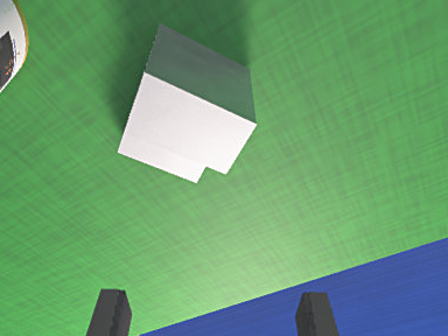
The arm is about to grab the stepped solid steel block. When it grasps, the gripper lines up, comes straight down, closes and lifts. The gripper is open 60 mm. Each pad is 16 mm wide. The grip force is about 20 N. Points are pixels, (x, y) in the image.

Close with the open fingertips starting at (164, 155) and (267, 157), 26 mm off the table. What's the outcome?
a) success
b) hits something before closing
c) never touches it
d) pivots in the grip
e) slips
c
